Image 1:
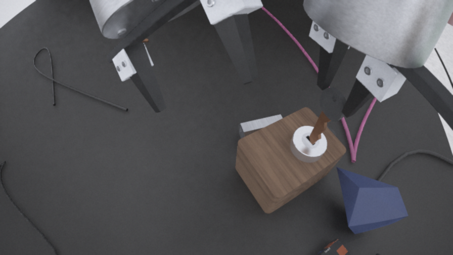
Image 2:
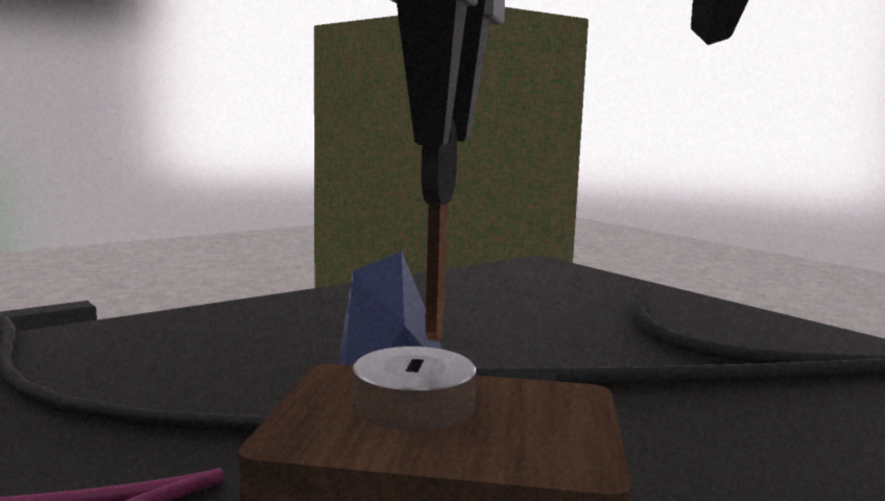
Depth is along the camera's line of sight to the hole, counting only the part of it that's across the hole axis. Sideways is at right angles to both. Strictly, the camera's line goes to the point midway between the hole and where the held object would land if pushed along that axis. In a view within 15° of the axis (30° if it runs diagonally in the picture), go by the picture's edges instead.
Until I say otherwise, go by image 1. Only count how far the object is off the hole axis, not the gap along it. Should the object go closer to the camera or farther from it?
Farther
